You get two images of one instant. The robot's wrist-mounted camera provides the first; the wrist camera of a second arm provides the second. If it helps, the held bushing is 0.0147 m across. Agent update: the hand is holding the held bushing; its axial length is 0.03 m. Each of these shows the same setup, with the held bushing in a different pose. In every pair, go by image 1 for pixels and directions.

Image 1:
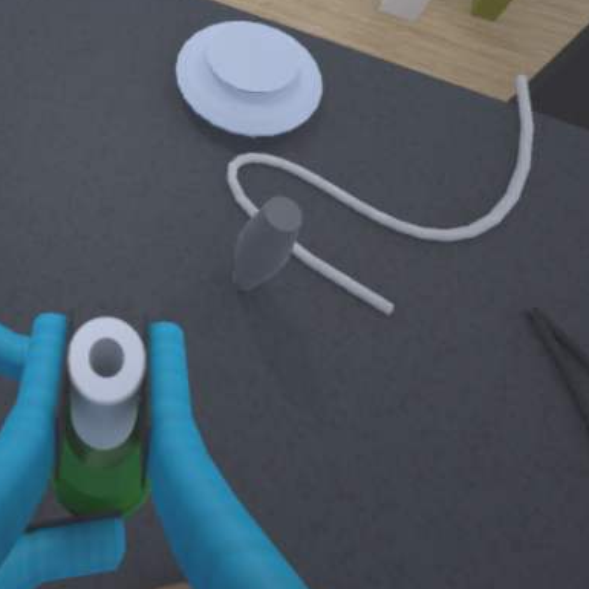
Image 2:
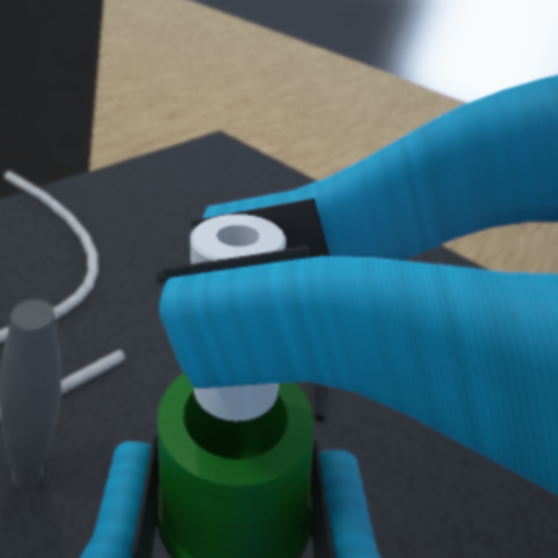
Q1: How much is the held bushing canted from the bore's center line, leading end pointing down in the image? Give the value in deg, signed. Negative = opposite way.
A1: 0

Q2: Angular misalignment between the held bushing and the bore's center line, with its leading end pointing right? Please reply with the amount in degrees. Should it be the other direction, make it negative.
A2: 0

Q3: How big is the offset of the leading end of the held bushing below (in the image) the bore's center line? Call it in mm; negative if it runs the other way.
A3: 0.0

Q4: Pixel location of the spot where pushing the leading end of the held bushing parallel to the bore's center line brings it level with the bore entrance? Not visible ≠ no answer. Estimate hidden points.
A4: (103, 417)

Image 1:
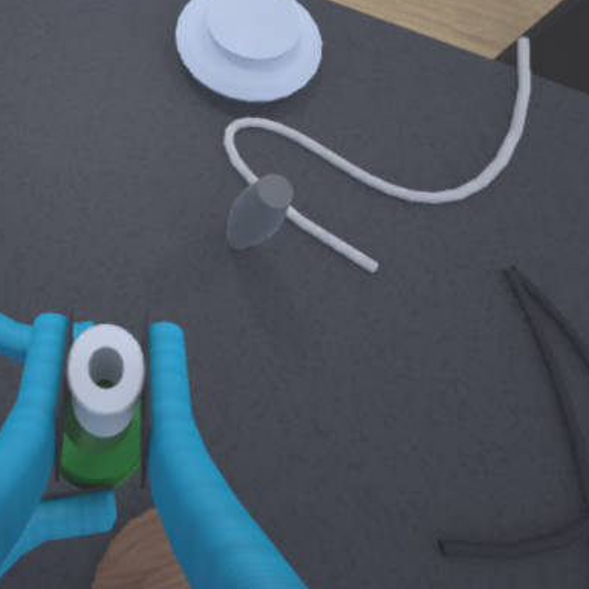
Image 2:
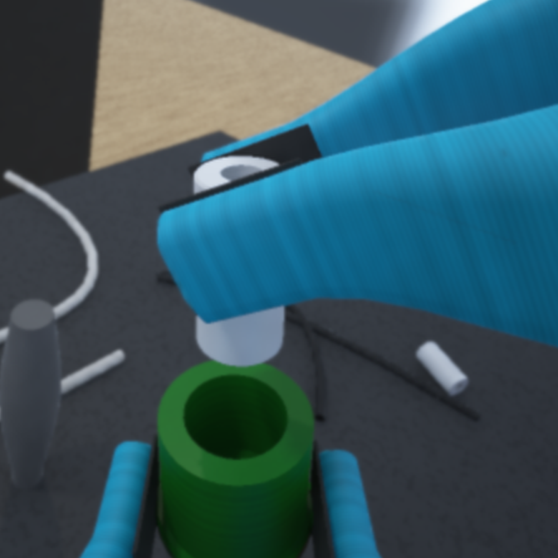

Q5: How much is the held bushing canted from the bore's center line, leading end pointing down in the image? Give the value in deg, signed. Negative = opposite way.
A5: 0

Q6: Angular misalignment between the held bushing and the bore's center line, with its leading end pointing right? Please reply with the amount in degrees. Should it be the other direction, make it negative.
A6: 0

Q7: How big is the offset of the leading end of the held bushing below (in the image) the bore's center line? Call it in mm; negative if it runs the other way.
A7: +0.3

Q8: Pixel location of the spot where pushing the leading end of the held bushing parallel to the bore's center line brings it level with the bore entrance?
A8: (103, 408)

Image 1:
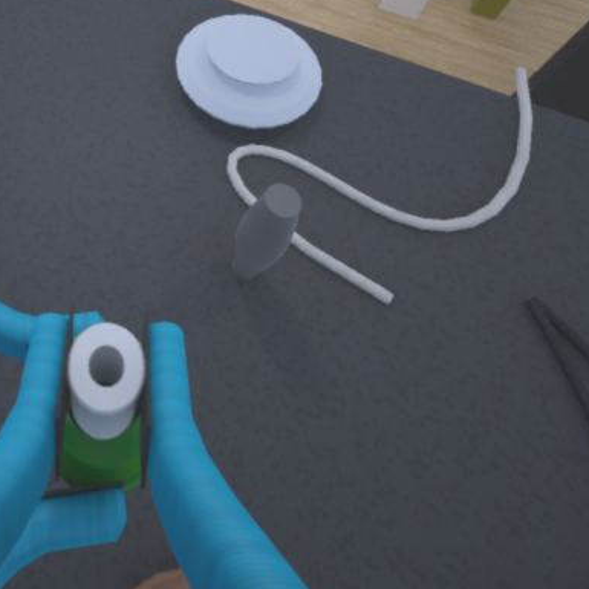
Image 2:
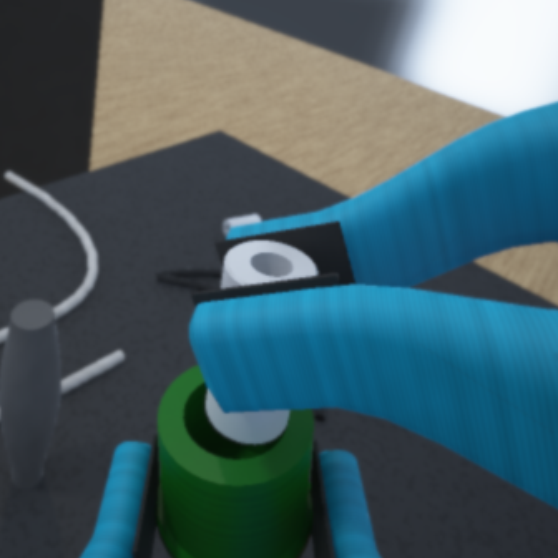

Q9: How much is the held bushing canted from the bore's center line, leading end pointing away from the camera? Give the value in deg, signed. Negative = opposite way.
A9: +6

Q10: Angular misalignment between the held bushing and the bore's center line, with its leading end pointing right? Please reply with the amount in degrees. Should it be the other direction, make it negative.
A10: 0

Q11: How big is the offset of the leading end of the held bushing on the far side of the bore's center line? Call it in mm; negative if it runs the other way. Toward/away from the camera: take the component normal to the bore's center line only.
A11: -2.1

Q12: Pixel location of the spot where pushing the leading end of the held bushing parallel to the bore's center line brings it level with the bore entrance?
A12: (103, 401)
